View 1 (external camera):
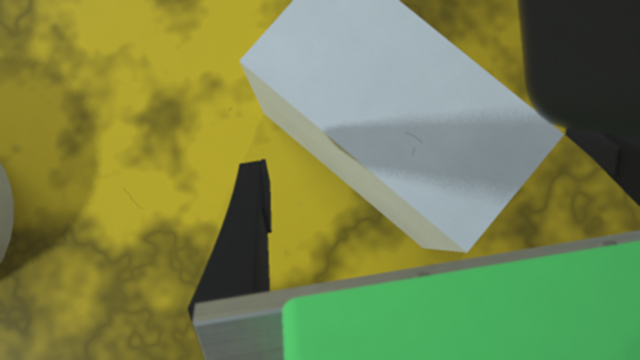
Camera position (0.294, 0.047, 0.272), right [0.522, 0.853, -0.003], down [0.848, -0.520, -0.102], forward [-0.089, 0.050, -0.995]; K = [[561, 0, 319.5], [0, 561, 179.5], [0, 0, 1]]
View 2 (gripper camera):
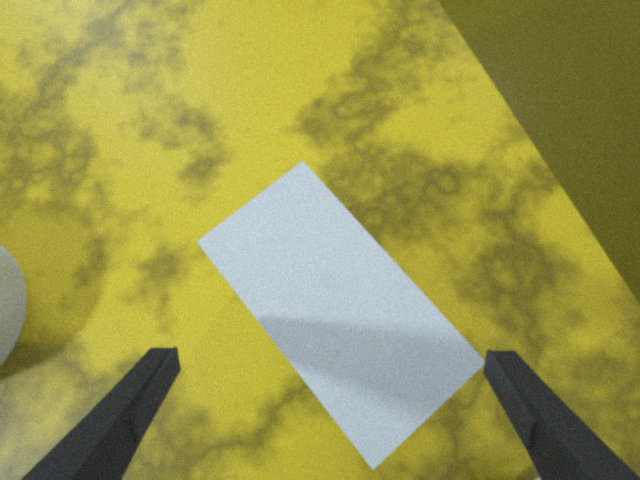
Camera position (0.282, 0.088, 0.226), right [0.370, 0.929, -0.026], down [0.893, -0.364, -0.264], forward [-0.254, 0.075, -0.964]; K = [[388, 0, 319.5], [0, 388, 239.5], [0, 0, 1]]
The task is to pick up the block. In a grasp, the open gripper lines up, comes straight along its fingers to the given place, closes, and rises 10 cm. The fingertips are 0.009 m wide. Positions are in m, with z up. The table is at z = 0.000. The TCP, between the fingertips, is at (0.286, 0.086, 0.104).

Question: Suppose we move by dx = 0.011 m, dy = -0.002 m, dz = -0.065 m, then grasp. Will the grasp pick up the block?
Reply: No.

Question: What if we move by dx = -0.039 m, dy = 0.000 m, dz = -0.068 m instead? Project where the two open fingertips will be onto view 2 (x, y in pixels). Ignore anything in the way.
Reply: (208, 278) and (394, 279)

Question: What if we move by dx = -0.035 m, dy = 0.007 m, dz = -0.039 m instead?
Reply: (206, 269) and (423, 270)
